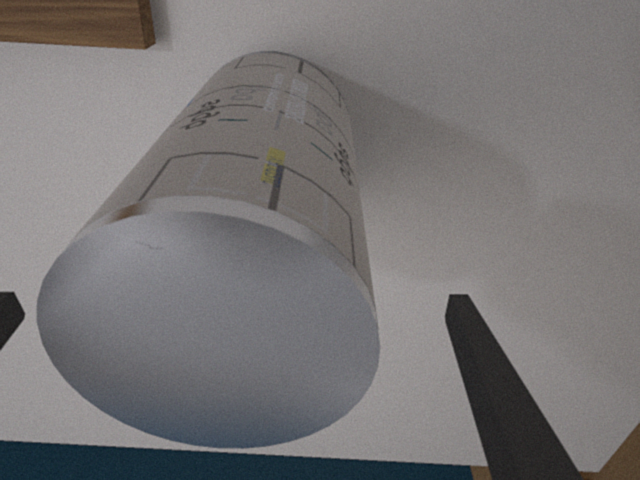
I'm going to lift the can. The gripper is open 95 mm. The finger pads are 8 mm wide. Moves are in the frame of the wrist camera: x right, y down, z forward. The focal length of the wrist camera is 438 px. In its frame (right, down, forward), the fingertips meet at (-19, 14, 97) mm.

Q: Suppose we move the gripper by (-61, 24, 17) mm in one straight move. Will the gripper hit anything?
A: Yes

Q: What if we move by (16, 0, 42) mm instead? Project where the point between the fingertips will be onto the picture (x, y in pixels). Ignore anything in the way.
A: (308, 284)

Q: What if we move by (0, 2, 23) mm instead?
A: (249, 298)

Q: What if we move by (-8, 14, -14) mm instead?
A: (173, 390)

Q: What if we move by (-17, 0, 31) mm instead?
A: (196, 288)

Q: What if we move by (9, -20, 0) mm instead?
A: (273, 214)

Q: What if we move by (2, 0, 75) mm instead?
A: (275, 276)

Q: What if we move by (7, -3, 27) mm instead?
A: (276, 279)

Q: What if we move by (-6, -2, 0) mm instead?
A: (203, 294)
